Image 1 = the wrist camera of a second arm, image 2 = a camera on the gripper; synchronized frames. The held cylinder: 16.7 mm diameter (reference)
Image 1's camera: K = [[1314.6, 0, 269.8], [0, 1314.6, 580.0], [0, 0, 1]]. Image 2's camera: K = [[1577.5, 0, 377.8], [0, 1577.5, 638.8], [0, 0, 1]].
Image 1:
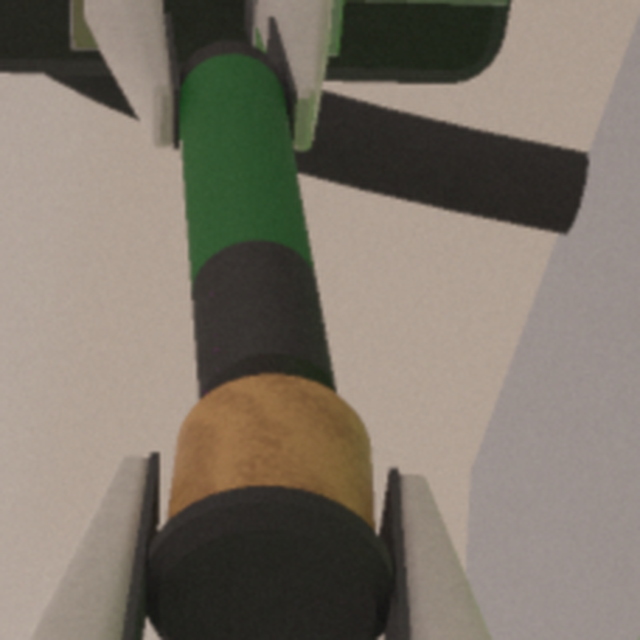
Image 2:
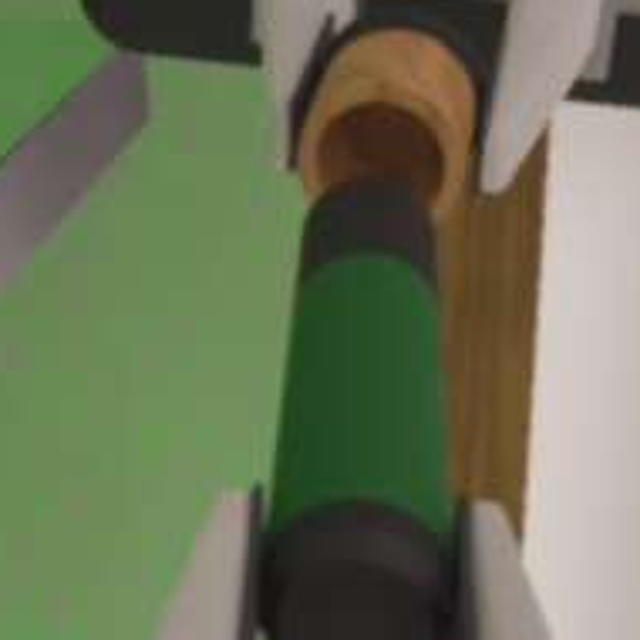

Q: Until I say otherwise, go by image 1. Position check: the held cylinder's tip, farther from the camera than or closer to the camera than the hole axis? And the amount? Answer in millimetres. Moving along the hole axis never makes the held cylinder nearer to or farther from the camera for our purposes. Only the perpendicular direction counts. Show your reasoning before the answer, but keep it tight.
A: Image 1: tip at [270, 419], hole at [273, 456]
Image 2: tip at [369, 235], hole at [379, 165]
Let g be the gap along the axis, d the offset away from image 1's camera, and s the offset to the right in image 1
s ≈ -0.5 mm
In image 1 it looks 4.4 mm out along the axis: 0.61 g - 0.79 d = 4.4
In image 2 it looks 8.3 mm out along the axis: 0.42 g + 0.89 d + 0.17 s = 8.3
Solving: g = 12.1 mm, d = 3.7 mm
=> farther, 3.7 mm
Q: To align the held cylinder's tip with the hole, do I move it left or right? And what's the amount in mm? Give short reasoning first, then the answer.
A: Tip at [270, 419], hole at [273, 456]
Gap along the axis ≈ 12.0 mm
Pushed straight in, it lands at [267, 483]
Its miss has a component of 4.9 px left
Scale that way ≈ 9.05 px/mm
Offset = 4.9 / 9.05 = 0.5 mm
=> right, 0.5 mm
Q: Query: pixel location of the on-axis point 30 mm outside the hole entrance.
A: [279, 311]
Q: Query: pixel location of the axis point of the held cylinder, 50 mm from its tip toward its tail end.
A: [242, 191]
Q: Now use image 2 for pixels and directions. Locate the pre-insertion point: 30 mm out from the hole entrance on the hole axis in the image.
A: [346, 277]
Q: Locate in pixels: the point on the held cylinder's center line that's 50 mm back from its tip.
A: [362, 436]
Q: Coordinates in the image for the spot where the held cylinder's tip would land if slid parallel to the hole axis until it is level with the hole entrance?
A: [381, 193]
